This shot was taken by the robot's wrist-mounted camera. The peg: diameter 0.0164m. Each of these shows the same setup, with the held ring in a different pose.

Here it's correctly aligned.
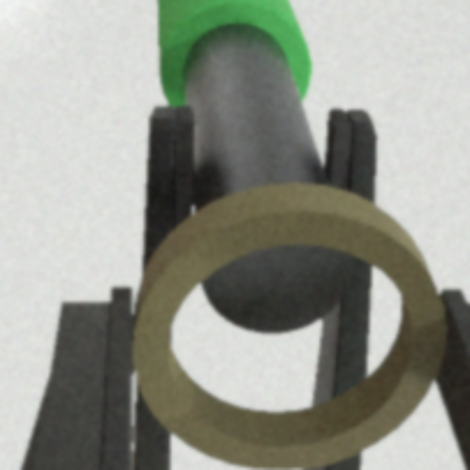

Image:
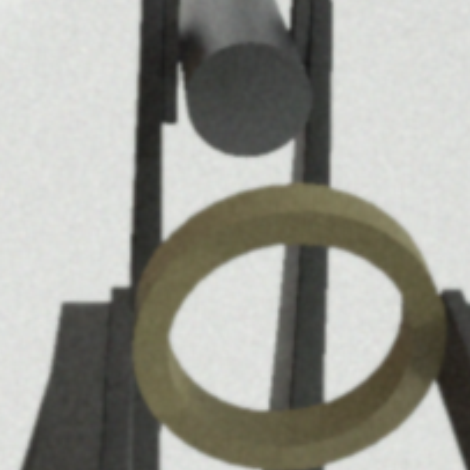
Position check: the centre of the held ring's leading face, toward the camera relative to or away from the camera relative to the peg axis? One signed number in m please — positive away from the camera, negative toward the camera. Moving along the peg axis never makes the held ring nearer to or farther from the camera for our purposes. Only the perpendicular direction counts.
0.005
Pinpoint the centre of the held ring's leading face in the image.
(285, 318)
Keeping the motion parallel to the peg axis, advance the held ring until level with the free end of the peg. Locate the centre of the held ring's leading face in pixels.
(245, 139)
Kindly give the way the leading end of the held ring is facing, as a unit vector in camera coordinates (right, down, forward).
[0.00, -0.57, 0.82]

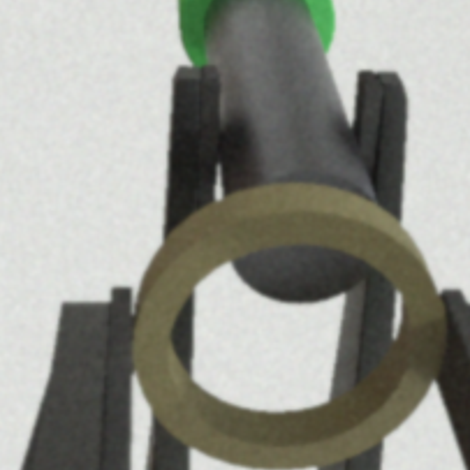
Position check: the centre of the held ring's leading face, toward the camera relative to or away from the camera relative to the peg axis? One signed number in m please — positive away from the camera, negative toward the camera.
0.003
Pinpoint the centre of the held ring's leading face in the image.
(285, 318)
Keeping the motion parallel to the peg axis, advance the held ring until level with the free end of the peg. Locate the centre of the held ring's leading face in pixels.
(278, 273)
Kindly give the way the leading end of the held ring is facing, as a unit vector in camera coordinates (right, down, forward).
[0.00, -0.57, 0.82]
